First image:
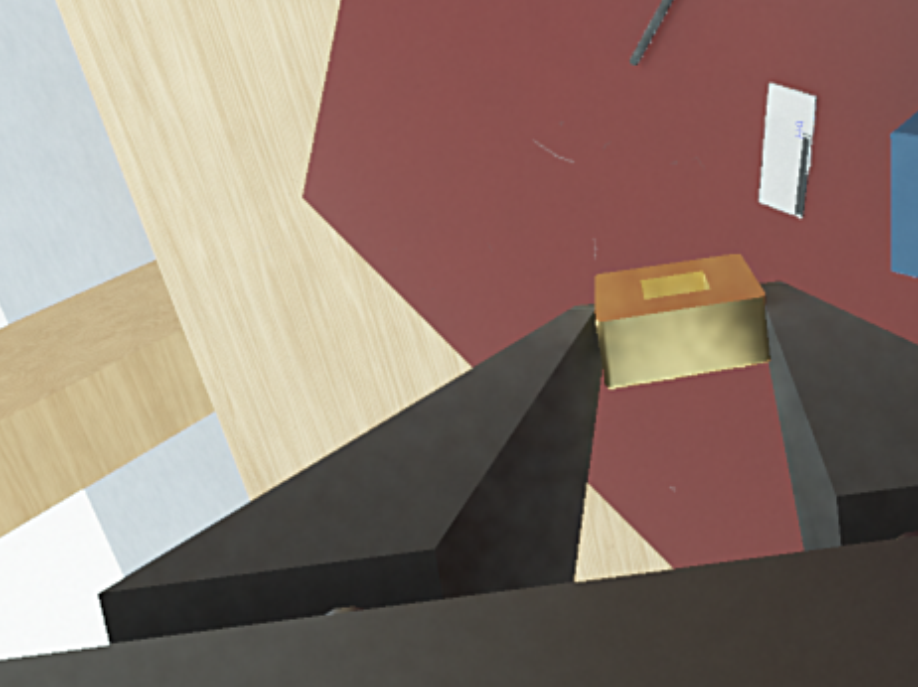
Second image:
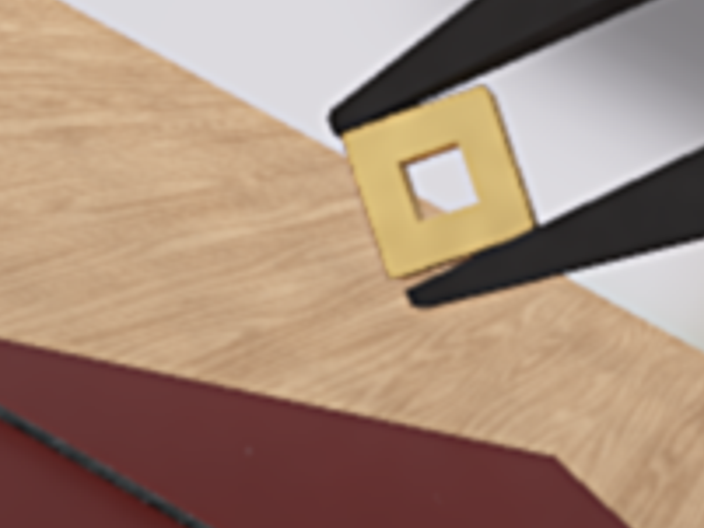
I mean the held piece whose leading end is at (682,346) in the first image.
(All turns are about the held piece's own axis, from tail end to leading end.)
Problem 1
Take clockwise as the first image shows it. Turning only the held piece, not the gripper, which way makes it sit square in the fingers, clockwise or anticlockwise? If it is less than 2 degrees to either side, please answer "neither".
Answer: Clockwise
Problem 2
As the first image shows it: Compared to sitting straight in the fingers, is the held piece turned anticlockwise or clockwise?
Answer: Anticlockwise
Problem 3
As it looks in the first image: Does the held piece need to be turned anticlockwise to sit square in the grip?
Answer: No
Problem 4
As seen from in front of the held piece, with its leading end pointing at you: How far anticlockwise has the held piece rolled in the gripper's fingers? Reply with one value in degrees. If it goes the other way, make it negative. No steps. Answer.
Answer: -6
